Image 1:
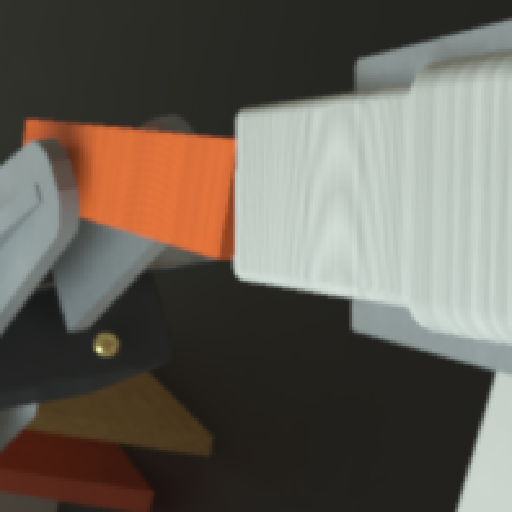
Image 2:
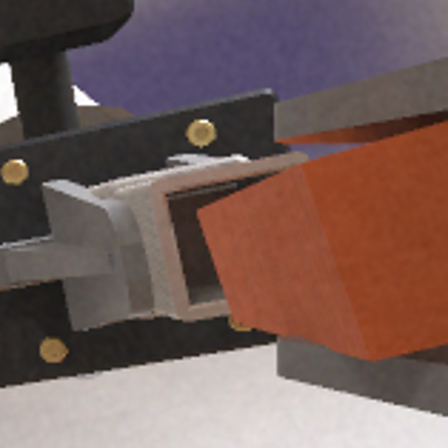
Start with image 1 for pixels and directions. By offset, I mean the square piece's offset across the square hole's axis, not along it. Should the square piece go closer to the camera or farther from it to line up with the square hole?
Closer
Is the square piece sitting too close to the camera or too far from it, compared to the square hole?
Too far
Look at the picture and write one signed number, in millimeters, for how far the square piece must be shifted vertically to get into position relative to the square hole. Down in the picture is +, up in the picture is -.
-1.3 mm
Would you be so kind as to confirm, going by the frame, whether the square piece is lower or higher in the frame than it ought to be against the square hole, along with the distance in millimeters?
Lower, 1.3 mm
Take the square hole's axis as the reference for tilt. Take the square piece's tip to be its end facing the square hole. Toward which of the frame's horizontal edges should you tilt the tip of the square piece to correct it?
Toward the top edge
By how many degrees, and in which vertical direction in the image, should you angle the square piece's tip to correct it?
5° up
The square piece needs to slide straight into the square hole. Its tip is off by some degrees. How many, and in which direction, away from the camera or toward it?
3 degrees, away from the camera.
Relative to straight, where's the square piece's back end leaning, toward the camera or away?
It's leaning toward the camera.
